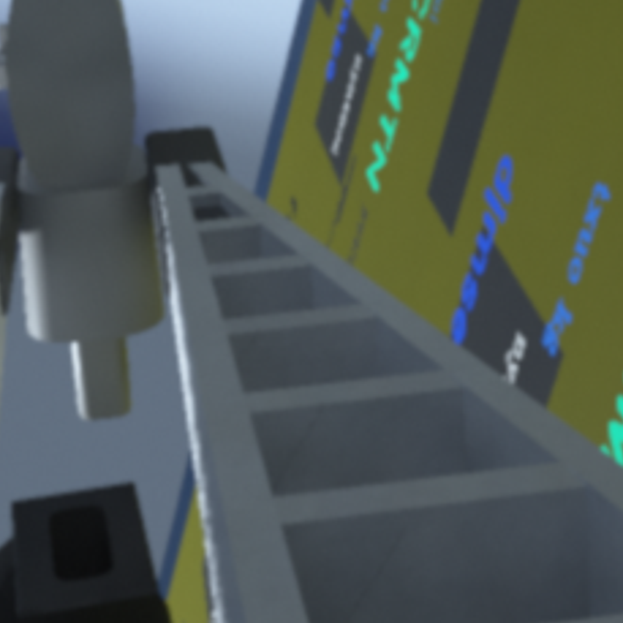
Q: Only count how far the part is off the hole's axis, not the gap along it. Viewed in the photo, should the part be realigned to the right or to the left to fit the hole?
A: Left

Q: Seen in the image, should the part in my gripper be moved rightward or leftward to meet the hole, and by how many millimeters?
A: Leftward, 4.6 mm

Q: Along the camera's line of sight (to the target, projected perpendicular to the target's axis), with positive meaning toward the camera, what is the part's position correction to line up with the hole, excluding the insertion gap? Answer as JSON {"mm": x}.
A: {"mm": 10.7}

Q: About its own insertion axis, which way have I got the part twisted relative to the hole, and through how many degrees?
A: Clockwise, through 5 degrees.

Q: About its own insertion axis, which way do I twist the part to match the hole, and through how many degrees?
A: Counterclockwise, through 5 degrees.
